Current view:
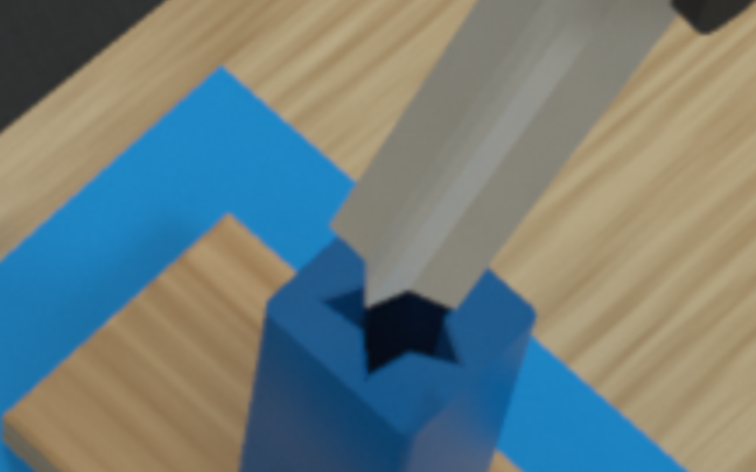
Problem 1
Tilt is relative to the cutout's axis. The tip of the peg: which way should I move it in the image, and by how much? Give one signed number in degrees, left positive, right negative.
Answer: -11°
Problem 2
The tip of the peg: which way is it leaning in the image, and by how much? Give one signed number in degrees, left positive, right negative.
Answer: 11°
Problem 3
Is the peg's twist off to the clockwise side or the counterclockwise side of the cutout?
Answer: clockwise
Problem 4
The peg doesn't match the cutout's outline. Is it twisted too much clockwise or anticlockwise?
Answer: clockwise
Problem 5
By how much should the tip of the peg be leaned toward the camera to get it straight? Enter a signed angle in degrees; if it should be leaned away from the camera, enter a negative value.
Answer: -3°
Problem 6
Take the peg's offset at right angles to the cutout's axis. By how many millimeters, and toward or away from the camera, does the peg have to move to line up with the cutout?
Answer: 2.7 mm away from the camera.
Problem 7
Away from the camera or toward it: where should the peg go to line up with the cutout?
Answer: Away from it
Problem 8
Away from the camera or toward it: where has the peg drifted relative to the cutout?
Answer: Toward it
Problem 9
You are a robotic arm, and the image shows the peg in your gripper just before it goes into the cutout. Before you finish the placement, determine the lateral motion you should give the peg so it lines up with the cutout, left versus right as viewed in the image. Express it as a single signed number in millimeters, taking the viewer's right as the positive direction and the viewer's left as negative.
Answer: +1.4 mm
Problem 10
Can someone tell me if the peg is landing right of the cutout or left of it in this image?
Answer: It's landing left of it.
